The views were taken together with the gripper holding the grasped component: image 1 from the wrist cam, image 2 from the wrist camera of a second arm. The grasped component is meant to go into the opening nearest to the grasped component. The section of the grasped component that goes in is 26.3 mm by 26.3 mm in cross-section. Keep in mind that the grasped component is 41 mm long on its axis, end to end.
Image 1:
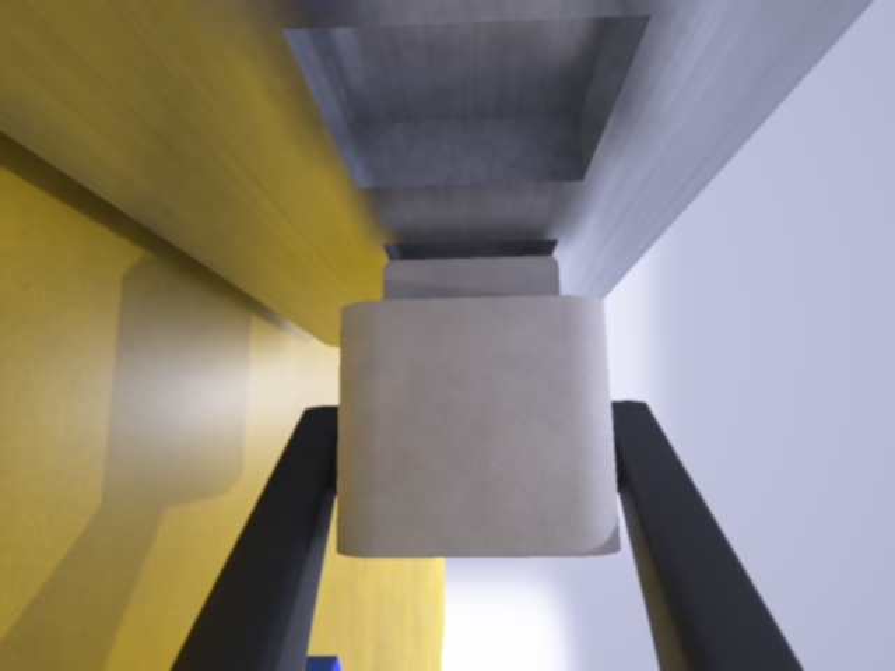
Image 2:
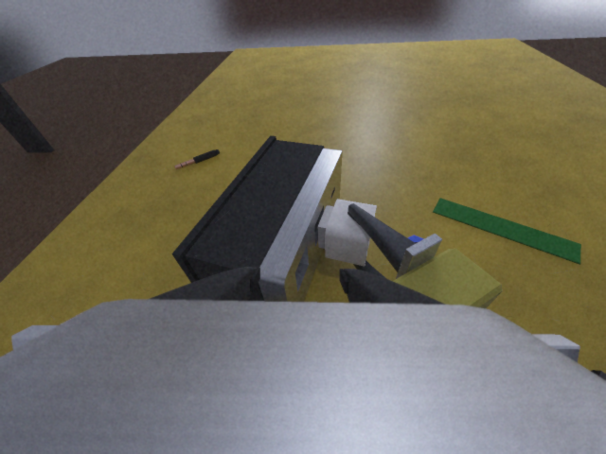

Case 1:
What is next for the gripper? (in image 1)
It's lined up and straight, so guide it straight in.

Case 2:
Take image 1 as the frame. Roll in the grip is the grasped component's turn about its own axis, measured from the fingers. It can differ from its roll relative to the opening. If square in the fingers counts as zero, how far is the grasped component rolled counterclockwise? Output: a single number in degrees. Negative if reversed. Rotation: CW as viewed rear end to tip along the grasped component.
0
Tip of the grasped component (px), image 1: [470, 280]
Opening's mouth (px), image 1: [470, 268]
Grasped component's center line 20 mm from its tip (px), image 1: [473, 397]
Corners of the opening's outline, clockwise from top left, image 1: [381, 243], [558, 239], [539, 286], [402, 289]
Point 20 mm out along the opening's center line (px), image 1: [471, 383]
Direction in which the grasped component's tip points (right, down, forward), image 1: [-0.02, -0.98, 0.18]
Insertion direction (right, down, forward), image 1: [-0.01, -0.98, 0.18]
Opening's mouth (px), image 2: [319, 225]
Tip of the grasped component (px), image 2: [322, 226]
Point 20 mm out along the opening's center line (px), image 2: [342, 230]
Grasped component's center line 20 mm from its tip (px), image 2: [345, 230]
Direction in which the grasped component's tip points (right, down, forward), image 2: [-0.95, -0.19, 0.26]
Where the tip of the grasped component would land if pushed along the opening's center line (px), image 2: [319, 225]
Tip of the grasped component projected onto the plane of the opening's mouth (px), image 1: [470, 267]

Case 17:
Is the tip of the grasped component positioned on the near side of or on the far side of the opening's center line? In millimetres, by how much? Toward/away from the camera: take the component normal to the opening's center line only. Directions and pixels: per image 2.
0.1 mm to the near side

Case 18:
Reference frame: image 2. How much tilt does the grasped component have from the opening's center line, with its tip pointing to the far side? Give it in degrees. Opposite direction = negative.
0

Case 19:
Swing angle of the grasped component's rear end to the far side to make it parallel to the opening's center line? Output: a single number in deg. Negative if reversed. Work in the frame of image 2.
0
